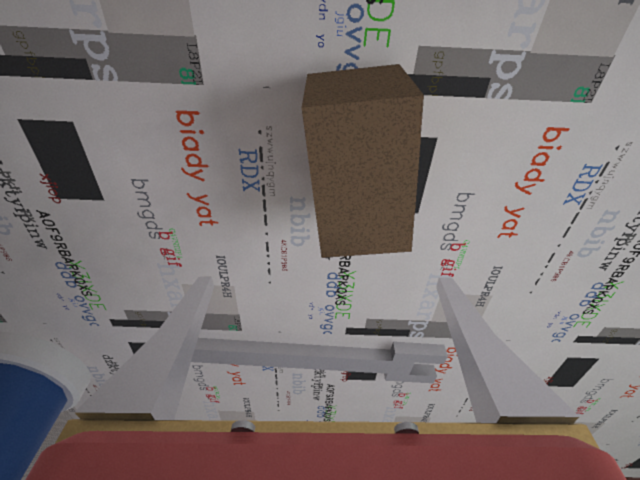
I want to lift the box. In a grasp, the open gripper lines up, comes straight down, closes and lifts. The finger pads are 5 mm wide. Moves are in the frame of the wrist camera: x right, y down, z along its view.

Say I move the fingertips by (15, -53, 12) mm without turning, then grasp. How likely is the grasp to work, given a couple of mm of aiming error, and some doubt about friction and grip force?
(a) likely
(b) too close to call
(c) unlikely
a

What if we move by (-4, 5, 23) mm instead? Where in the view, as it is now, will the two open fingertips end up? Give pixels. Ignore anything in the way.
(219, 286) and (408, 287)

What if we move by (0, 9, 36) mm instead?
(236, 290) and (410, 291)

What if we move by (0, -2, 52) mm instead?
(244, 265) and (402, 265)

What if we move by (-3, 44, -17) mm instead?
(185, 432) and (446, 434)
